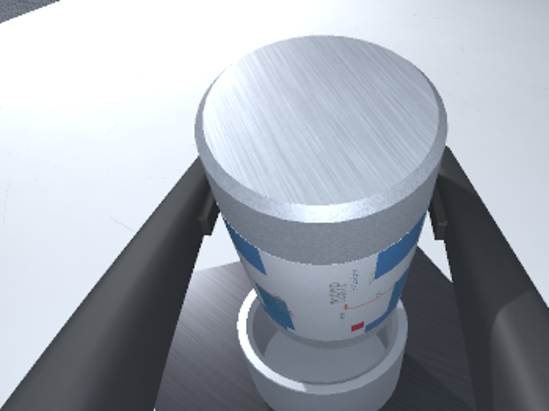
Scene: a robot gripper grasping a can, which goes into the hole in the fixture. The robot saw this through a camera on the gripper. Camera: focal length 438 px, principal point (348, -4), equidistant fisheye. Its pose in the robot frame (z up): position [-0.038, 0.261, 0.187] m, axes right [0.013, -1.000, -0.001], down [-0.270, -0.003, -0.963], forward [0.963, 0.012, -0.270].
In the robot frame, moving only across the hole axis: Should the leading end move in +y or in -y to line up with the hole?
+y
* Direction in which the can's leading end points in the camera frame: [-0.01, 0.86, 0.52]
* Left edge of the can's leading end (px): (265, 287)
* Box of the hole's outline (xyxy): [251, 270, 392, 380]
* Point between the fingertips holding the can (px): (327, 153)
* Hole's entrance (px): (321, 321)
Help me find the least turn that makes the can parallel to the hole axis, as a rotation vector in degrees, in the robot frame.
[-1, 15, 0]
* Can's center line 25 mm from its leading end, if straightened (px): (327, 240)
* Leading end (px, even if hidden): (329, 286)
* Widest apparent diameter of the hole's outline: 141 px
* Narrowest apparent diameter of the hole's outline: 109 px
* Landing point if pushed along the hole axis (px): (330, 307)
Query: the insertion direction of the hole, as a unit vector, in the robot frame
[0.00, 0.00, -1.00]
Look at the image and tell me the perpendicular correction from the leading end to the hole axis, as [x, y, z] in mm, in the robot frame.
[-6.6, 2.8, 0.0]
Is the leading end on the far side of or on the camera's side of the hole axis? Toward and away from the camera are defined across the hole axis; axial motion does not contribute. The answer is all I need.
Far side
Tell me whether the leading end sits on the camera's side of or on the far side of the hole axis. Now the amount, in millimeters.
6.3 mm to the far side
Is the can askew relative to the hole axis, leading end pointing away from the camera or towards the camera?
Away
